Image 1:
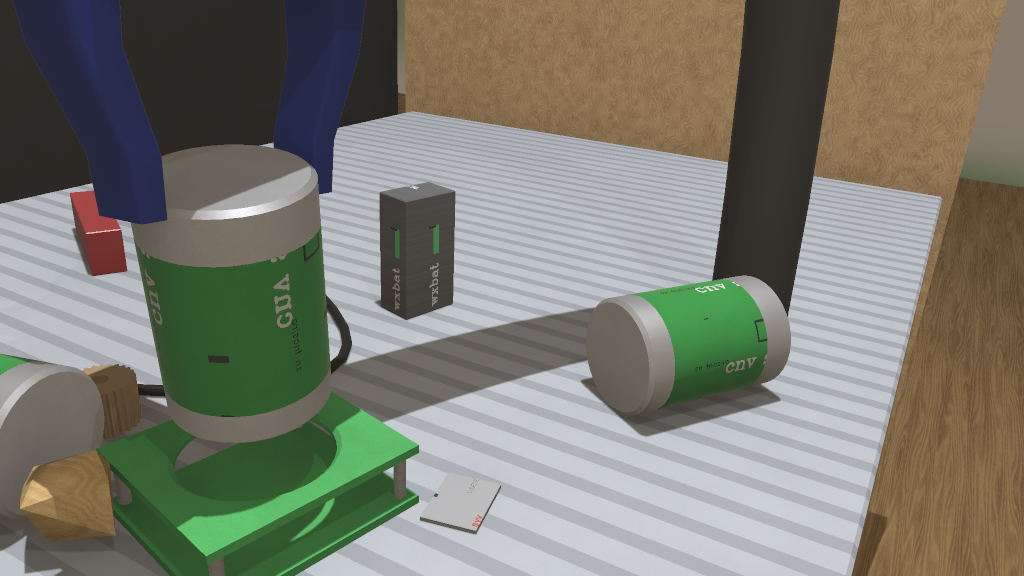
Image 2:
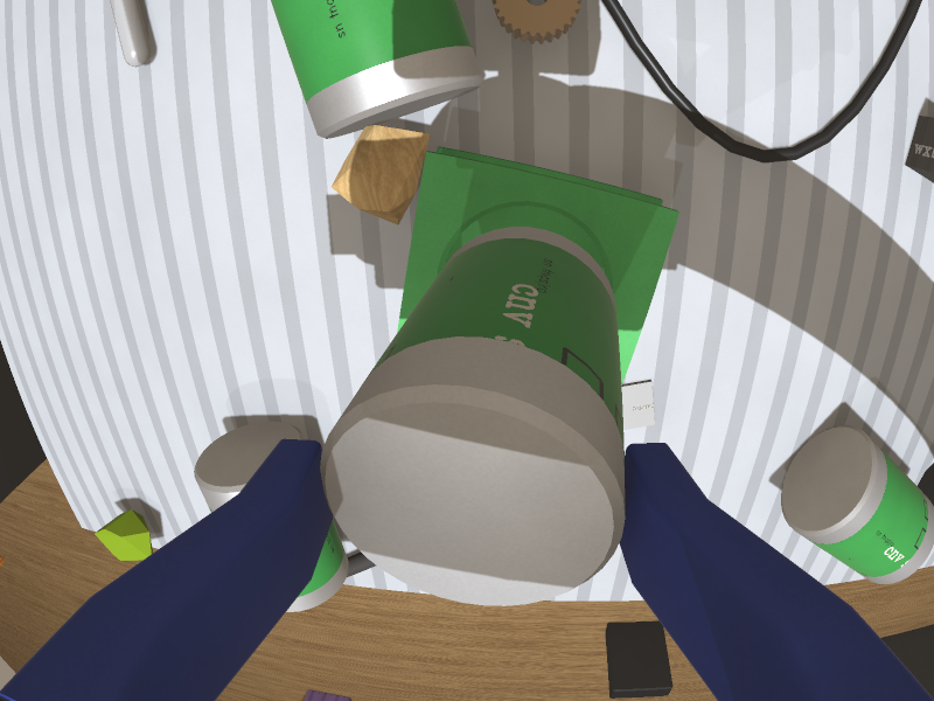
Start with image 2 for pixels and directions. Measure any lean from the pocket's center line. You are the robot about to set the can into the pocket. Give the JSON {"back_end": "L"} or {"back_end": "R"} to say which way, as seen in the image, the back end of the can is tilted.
{"back_end": "L"}
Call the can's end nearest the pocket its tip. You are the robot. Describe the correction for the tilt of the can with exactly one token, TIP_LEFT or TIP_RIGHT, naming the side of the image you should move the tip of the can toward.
TIP_LEFT
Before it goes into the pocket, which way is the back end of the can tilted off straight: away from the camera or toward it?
The back end is tilted 4° away from the camera.
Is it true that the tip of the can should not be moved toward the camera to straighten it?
Yes
